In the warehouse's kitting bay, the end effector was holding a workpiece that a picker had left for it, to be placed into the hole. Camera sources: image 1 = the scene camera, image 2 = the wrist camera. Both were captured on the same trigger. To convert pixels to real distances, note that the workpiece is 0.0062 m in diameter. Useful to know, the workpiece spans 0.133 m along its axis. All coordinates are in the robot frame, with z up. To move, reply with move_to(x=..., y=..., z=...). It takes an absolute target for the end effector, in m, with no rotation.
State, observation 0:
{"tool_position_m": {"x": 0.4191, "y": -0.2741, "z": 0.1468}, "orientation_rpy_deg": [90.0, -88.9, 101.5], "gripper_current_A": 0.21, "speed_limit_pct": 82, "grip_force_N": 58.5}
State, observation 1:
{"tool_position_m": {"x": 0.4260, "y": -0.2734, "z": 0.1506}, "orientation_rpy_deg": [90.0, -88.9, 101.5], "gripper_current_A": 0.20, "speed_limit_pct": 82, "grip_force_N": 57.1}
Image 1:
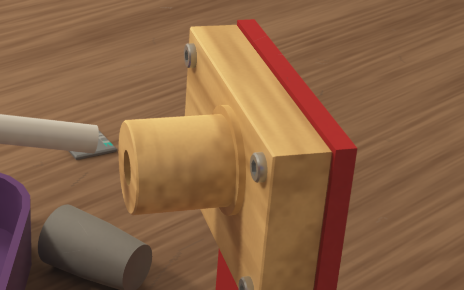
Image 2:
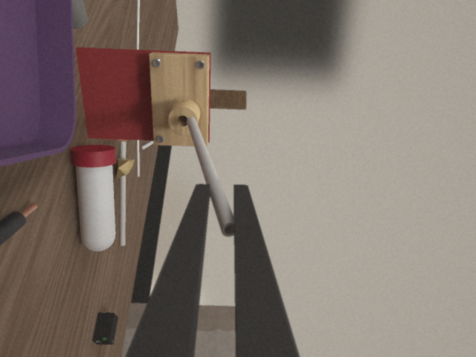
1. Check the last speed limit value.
82%

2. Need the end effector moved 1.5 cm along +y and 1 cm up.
move_to(x=0.4260, y=-0.2584, z=0.1606)
